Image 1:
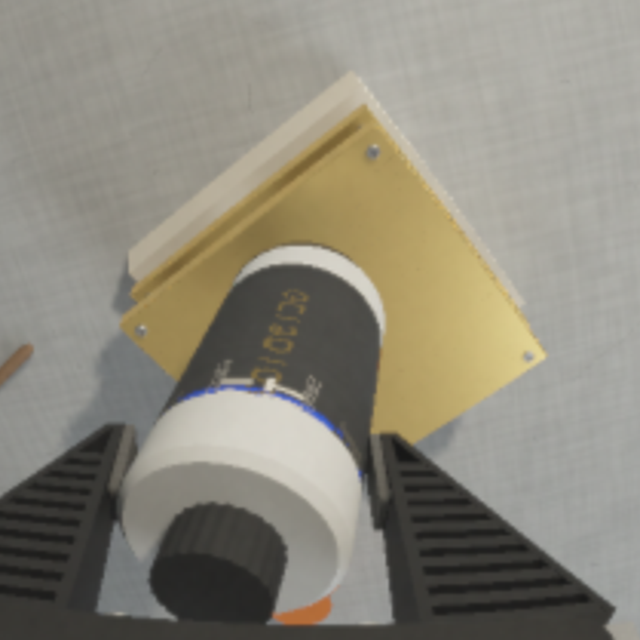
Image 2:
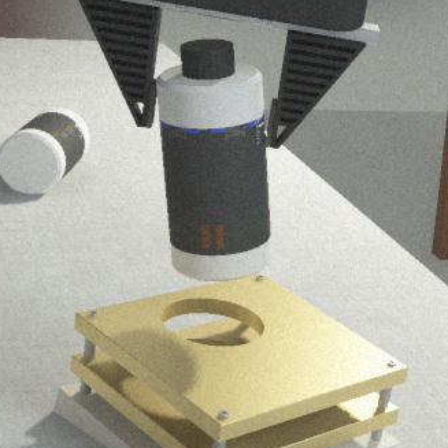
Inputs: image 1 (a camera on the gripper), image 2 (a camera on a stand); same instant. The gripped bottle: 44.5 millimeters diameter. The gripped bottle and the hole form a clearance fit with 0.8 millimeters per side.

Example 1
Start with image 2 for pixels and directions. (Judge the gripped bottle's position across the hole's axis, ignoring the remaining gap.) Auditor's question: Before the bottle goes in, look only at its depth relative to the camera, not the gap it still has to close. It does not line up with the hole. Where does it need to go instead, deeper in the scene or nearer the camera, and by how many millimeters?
Nearer the camera, 11.0 mm
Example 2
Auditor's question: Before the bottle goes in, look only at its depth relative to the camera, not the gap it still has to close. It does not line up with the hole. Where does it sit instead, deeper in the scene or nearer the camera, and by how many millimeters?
Deeper in the scene, 11.0 mm
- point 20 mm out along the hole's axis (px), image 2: [218, 281]
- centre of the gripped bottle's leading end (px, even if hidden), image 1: [305, 316]
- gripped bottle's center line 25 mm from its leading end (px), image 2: [218, 211]
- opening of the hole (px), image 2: [213, 321]
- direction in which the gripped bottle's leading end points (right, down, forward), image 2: [0.01, 0.92, 0.40]
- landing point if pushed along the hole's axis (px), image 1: [302, 277]
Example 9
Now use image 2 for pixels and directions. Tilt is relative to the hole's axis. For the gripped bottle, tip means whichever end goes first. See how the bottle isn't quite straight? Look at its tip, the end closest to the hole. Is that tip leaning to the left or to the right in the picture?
Right
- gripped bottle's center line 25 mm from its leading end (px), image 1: [289, 363]
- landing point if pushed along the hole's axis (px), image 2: [215, 310]
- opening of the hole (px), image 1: [300, 307]
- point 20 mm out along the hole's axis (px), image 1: [302, 341]
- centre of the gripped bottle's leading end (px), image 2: [222, 263]
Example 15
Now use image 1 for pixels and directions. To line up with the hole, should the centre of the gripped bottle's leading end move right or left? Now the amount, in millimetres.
1.5 mm left
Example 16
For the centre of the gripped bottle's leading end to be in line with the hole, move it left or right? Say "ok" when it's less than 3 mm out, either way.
ok
